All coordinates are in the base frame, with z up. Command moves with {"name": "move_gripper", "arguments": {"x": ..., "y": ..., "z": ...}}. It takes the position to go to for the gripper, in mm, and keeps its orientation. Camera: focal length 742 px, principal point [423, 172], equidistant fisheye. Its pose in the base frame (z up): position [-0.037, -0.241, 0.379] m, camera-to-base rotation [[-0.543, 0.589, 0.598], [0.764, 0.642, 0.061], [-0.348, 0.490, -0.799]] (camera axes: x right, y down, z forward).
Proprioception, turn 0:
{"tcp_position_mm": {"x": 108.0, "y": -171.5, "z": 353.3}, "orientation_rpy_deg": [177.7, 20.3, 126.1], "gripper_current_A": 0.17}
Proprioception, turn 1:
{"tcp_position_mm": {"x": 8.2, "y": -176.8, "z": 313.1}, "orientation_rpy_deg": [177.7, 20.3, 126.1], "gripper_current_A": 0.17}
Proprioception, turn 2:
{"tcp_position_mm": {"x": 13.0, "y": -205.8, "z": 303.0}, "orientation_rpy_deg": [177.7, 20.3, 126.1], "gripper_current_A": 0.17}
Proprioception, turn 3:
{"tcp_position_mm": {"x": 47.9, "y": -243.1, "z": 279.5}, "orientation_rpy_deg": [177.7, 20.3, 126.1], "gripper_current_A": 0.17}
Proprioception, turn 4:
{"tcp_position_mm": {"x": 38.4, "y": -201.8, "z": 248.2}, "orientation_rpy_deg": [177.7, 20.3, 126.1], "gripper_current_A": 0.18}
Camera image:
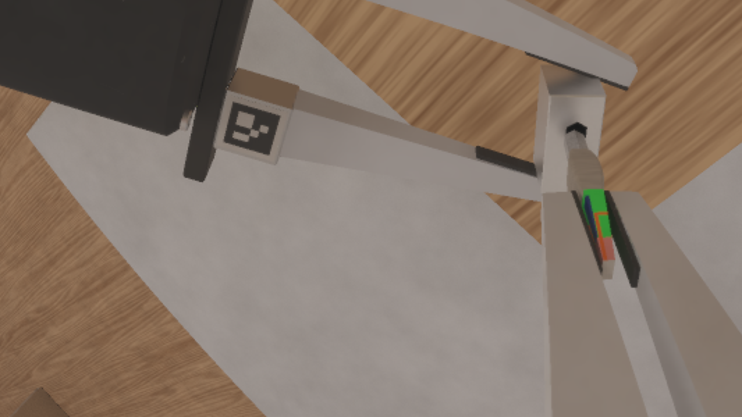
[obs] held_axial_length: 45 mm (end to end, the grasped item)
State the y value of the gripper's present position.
-201.8
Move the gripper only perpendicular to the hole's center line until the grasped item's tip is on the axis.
{"name": "move_gripper", "arguments": {"x": 37.4, "y": -201.5, "z": 247.9}}
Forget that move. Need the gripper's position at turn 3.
{"x": 47.9, "y": -243.1, "z": 279.5}
